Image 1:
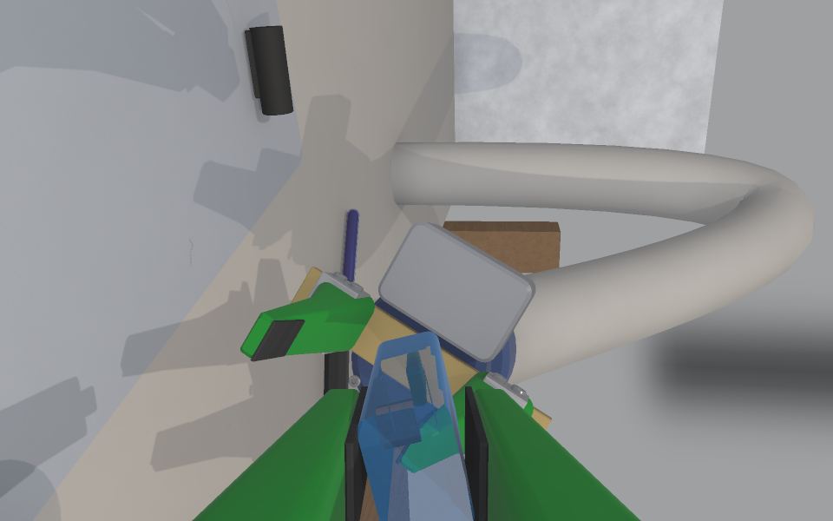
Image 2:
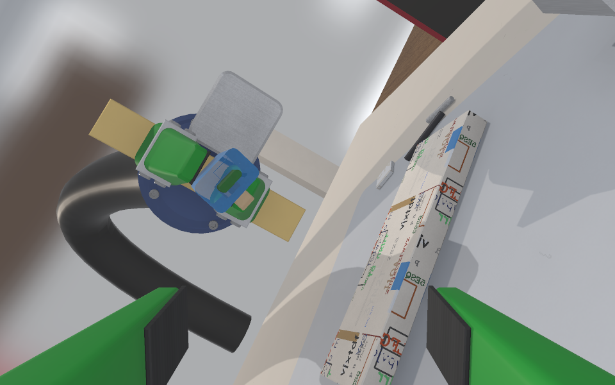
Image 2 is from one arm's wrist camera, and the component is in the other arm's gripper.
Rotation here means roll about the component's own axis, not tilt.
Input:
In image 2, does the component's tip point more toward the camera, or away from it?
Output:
Toward
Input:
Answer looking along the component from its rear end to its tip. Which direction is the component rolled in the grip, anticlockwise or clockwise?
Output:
Anticlockwise
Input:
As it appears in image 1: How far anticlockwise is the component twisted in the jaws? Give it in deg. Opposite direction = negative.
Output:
+13.6
